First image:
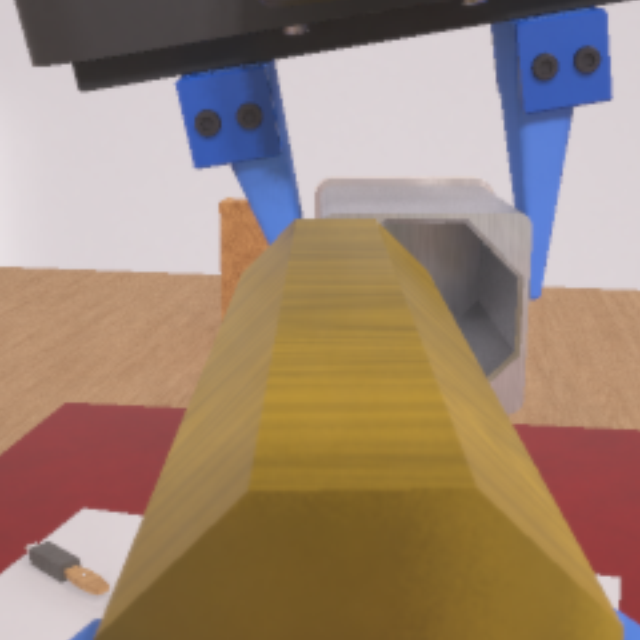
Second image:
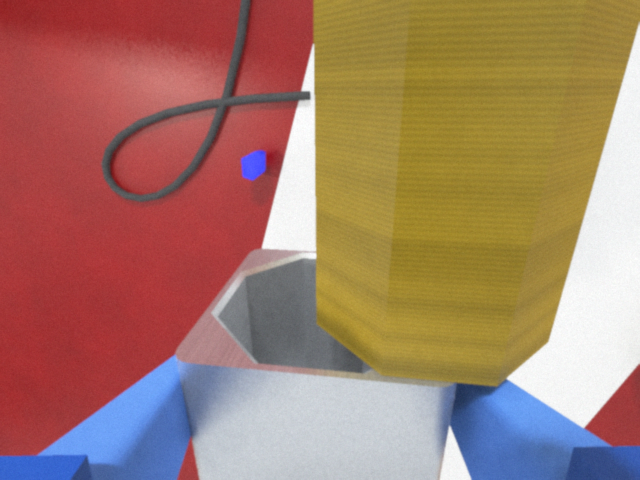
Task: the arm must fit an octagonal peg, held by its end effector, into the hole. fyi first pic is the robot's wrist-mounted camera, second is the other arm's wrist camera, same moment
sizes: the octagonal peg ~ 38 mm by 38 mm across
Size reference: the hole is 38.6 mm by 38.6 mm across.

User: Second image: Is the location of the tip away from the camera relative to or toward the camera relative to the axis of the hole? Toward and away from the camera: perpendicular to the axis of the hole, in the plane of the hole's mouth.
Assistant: toward
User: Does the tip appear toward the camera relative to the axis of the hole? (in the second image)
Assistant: yes
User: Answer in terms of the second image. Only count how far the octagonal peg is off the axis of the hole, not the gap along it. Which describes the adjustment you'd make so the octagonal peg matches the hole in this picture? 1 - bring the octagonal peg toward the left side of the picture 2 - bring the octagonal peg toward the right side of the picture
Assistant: 1
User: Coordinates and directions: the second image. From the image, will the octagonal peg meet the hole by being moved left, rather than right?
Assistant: Yes
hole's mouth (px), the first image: (425,316)
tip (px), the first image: (335,310)
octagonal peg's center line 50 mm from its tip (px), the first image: (340,382)
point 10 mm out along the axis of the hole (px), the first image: (430,328)
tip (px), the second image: (422,307)
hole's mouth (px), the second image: (325,296)
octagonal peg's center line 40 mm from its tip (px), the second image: (450,73)
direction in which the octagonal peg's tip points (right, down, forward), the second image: [0.00, 0.92, 0.38]
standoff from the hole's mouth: 0.1 mm
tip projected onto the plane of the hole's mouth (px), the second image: (422,307)
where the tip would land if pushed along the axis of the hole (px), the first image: (335,309)
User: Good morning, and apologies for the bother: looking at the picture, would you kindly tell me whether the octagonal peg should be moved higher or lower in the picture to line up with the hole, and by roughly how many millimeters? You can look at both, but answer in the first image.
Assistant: Lower, by 1.7 mm
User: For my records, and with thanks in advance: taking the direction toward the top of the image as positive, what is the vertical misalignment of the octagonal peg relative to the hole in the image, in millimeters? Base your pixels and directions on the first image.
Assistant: +1.7 mm
